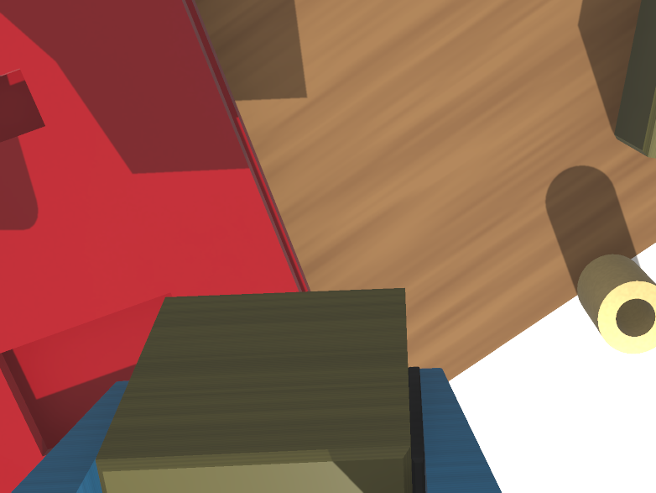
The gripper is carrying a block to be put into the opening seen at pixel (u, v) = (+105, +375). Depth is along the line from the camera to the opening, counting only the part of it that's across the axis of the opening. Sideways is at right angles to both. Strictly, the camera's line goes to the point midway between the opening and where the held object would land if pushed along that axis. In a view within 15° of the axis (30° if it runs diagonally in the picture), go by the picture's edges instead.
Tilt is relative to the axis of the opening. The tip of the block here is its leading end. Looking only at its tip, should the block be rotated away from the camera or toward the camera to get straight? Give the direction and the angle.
Away from the camera, 12°
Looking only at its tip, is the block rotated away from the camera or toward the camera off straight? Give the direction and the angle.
Toward the camera, 12°
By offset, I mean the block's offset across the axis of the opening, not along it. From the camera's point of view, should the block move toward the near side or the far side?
Toward the far side.
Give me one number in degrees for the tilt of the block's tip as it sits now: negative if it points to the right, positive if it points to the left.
+6°
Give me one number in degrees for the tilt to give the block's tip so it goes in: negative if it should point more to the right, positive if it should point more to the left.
-6°
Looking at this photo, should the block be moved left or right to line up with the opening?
It should be moved left.
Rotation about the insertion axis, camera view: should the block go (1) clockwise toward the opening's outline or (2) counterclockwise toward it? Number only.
2
